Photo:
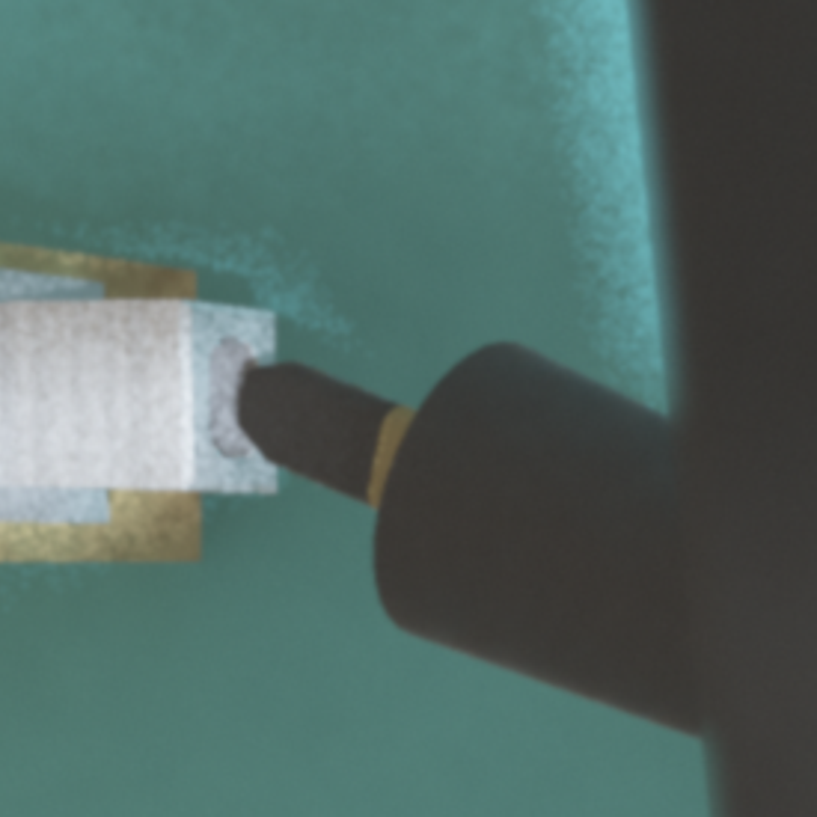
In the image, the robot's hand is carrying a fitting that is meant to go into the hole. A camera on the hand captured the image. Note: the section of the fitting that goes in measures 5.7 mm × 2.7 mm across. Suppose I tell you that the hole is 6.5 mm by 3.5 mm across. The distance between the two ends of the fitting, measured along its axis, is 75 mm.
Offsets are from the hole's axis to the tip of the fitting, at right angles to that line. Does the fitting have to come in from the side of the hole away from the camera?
No
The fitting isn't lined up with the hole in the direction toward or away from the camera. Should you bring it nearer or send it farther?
Farther
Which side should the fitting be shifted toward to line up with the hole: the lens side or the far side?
the far side
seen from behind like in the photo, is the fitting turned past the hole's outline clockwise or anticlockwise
anticlockwise
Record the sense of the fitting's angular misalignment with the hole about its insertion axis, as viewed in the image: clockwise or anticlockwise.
anticlockwise
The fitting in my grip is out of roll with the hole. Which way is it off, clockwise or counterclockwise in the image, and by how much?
Counterclockwise, by 7°.
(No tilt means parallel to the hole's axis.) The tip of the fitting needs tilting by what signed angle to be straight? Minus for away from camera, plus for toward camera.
-5°
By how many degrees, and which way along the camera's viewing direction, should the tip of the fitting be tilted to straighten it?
5° away from the camera
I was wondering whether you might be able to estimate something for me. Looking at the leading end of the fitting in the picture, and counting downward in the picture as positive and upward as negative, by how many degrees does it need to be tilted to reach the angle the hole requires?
+20°
